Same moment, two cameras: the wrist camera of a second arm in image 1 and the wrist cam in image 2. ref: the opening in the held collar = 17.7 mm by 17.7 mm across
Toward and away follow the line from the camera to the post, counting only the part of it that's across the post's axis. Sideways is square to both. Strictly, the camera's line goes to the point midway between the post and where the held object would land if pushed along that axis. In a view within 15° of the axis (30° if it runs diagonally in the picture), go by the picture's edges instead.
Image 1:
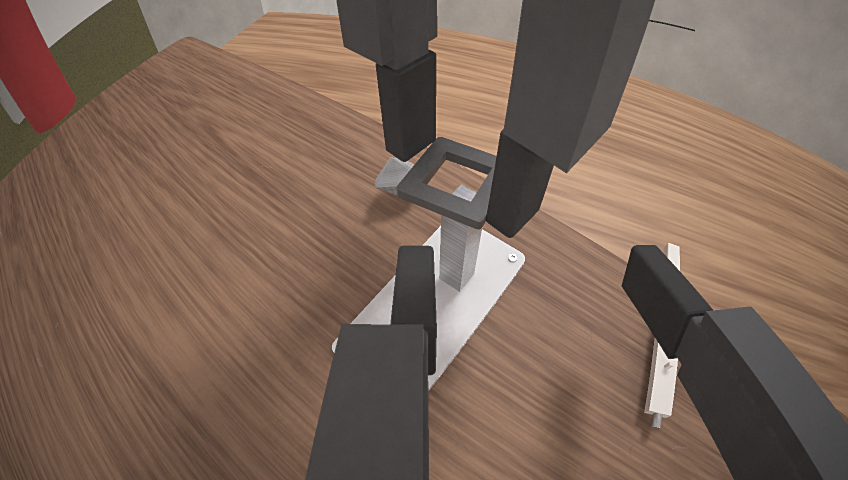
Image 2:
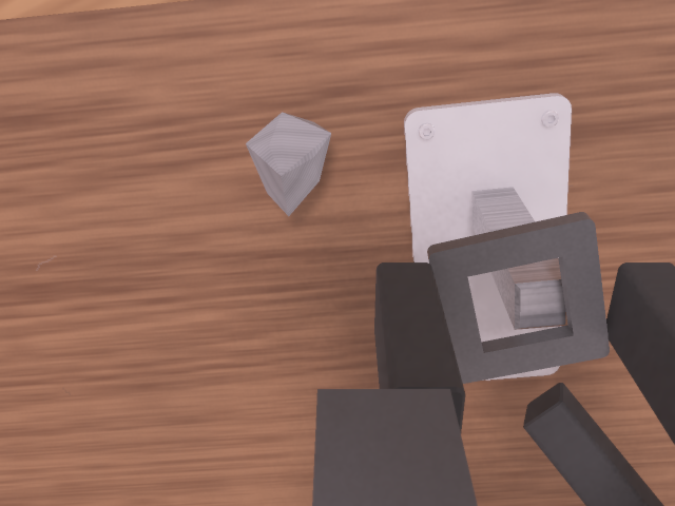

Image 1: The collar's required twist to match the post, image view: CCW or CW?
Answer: CW
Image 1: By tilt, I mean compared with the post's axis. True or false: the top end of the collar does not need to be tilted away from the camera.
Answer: True
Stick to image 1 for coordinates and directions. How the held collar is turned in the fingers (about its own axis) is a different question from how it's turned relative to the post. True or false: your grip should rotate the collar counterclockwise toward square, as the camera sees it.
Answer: False
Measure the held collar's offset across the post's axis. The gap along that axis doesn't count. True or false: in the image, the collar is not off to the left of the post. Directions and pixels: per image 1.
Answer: False
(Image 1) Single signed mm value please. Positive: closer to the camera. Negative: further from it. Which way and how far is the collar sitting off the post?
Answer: -5.8
